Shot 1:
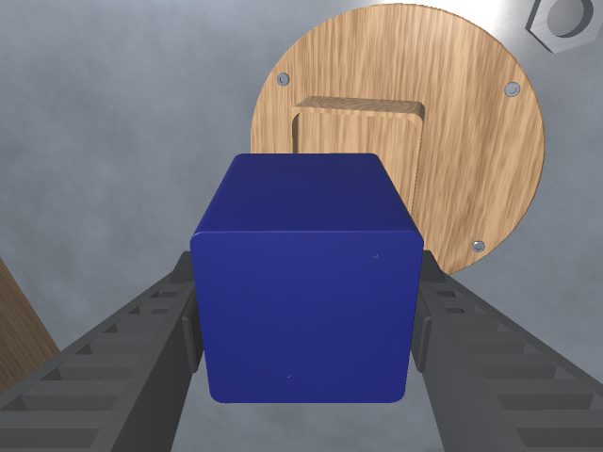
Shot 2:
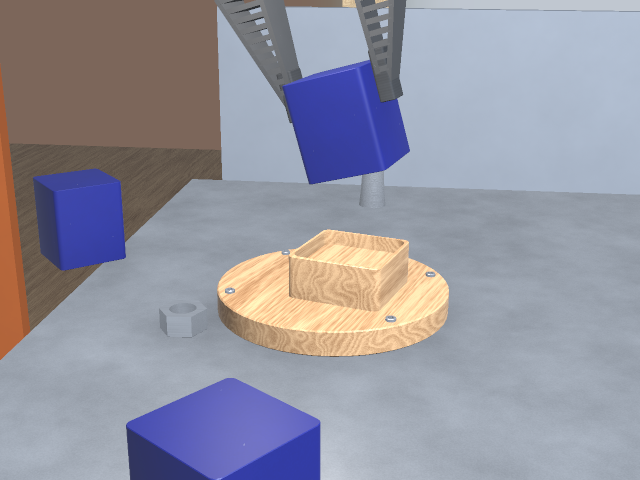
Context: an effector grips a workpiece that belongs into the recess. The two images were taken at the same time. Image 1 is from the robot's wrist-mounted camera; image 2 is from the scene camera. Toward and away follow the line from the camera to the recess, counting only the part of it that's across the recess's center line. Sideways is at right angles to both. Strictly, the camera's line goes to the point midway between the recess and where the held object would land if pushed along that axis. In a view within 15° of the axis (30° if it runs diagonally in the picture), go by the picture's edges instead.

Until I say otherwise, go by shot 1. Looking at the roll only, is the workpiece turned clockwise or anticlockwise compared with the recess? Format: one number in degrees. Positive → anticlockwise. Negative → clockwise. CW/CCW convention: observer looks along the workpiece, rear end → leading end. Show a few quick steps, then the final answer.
Across its leading end, its midline runs from [237, 220] to [375, 220]
Matched to the recess, that would run from [237, 220] to [375, 220]
So it's rolled about 0°
Answer: 0

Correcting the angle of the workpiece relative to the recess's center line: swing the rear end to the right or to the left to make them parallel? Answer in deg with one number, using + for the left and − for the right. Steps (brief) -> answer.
Leading end at [306, 220]
50 mm back along its center line: [306, 301]
If it were straight, that would be at [255, 302]
The difference has a component of 43.8 px to the right
At about 3.8 px/mm, that's 43.8 / 3.8 = 11.5 mm
Its rear end leans asin(11.5 / 50) = 13° that way, so its leading end points to the left
Answer: 13

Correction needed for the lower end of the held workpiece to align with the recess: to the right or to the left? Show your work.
Leading end at [306, 220], recess at [349, 175]
Gap along the axis ≈ 53.2 mm
Pushed straight in, it lands at [337, 171]
Its miss has a component of 12.9 px to the left
Scale that way ≈ 2.11 px/mm
Offset = 12.9 / 2.11 = 6.1 mm
Answer: right

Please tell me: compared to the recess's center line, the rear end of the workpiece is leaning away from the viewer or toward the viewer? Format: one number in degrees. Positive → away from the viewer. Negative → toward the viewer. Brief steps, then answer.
Leading end at [306, 220]
50 mm back along its center line: [306, 301]
If it were straight, that would be at [255, 302]
The difference has a component of 21.9 px toward the viewer
At about 2.86 px/mm, that's 21.9 / 2.86 = 7.7 mm
Its rear end leans asin(7.7 / 50) = 9° that way, so its leading end points away from the viewer
Answer: -9
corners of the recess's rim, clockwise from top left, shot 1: [291, 111], [418, 119], [404, 235], [293, 220]
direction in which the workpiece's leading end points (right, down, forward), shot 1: [0.00, -0.42, 0.91]
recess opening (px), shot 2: [350, 248]
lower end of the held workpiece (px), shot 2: [360, 167]
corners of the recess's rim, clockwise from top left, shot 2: [290, 255], [326, 230], [406, 241], [377, 268]
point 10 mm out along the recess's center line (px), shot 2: [350, 233]
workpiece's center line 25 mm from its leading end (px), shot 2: [350, 127]
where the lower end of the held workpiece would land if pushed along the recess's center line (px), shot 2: [358, 249]

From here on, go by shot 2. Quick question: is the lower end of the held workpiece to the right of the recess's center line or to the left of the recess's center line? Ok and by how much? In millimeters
right, 5.3 mm

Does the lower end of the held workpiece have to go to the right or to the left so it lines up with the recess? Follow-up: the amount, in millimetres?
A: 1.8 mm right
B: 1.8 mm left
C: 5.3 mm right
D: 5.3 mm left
D
